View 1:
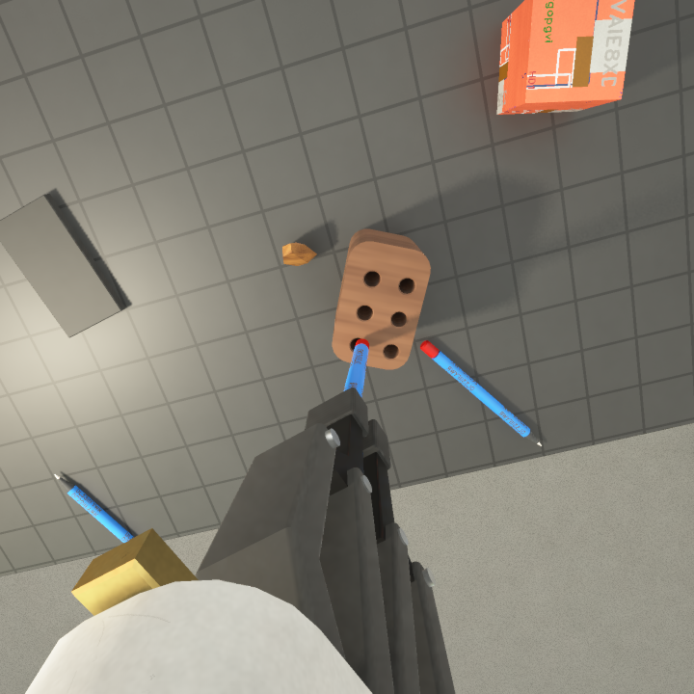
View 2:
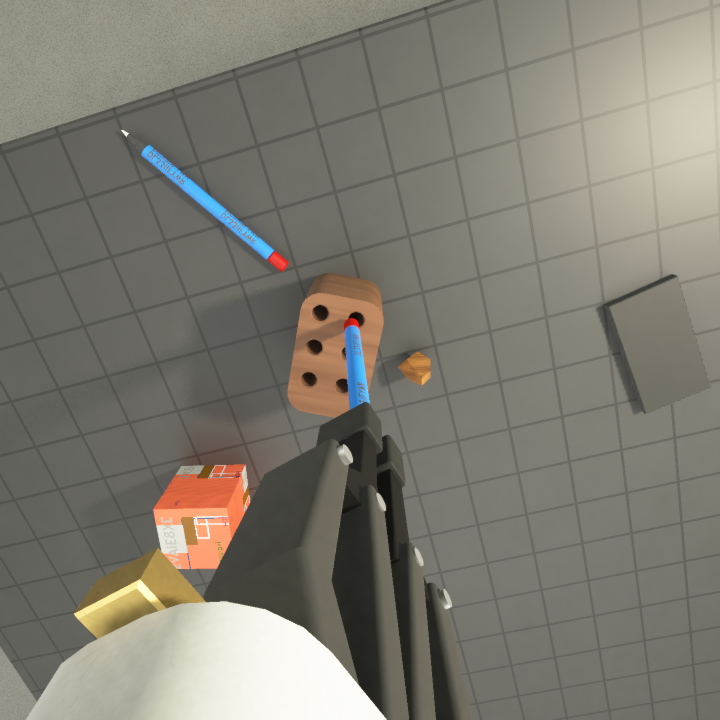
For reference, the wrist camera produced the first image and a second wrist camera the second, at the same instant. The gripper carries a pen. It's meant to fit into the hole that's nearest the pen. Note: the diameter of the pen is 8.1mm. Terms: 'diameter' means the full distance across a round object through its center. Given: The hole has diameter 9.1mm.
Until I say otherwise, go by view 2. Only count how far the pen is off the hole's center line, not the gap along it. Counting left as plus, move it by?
-2.4 mm
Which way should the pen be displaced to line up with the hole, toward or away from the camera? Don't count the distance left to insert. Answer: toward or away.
toward
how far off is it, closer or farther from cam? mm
farther, 1.8 mm
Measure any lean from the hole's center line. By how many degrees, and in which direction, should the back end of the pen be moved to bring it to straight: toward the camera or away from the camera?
4°, toward the camera
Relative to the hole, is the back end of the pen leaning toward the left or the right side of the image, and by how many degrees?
Toward the right side, 4 degrees
